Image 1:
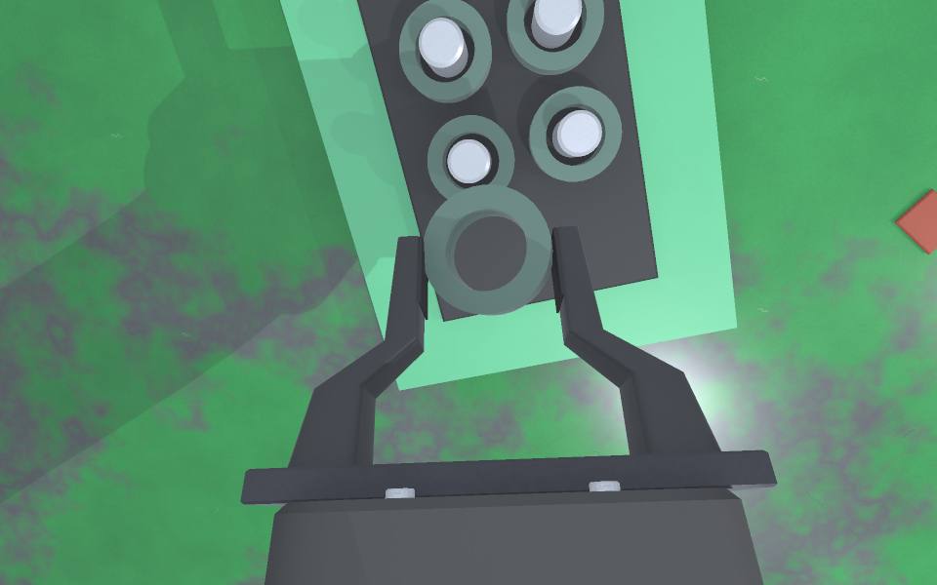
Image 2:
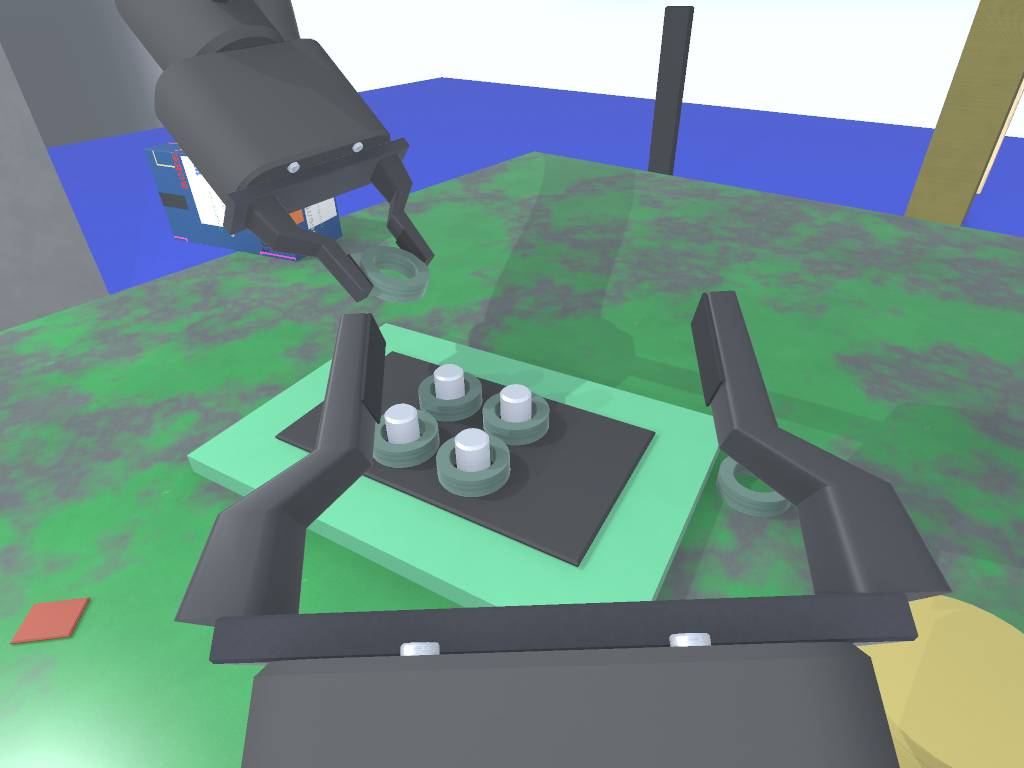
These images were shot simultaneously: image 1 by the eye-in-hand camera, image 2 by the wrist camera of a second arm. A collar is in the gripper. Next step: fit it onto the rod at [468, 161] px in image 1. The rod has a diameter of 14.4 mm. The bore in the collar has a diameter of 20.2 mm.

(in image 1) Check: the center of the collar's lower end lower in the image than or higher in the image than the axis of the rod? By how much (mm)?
Lower, 23.4 mm
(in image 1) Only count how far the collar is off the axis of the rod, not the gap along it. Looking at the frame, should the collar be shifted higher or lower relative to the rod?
Higher
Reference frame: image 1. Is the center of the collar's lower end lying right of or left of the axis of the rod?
Right
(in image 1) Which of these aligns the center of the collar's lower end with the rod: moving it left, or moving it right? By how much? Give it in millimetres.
Left, 9.4 mm
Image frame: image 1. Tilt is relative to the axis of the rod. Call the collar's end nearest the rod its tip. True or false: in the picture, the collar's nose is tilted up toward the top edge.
False
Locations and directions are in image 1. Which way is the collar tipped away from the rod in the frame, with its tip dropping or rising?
dropping
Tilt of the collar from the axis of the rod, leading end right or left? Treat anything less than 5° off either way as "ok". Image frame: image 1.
Right
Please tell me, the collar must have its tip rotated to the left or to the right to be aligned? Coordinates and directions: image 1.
To the left.
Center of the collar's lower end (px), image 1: (491, 254)
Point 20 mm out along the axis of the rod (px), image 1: (462, 161)
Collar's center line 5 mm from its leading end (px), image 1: (487, 251)
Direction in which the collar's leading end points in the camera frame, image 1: [0.24, 0.08, 0.97]
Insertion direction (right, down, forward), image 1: [0.08, -0.27, 0.96]
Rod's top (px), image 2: (448, 370)
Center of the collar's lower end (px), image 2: (391, 282)
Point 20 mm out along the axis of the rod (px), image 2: (445, 334)
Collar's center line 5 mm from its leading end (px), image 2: (393, 273)
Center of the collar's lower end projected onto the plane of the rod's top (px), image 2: (402, 361)
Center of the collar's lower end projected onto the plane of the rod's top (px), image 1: (495, 231)
